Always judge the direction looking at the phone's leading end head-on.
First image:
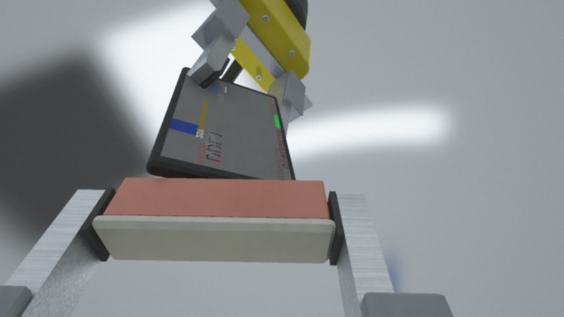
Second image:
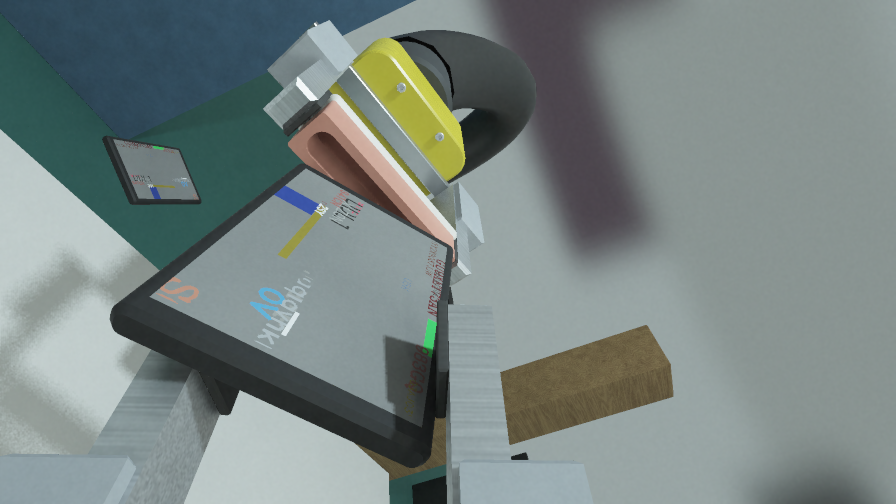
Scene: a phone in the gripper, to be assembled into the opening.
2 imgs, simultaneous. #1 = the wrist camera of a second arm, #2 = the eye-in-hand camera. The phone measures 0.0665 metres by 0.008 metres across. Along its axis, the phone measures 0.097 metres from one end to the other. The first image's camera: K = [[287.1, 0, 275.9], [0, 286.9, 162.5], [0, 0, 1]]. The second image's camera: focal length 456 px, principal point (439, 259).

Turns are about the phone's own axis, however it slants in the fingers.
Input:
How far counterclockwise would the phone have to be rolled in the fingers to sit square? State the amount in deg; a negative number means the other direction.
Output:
-29
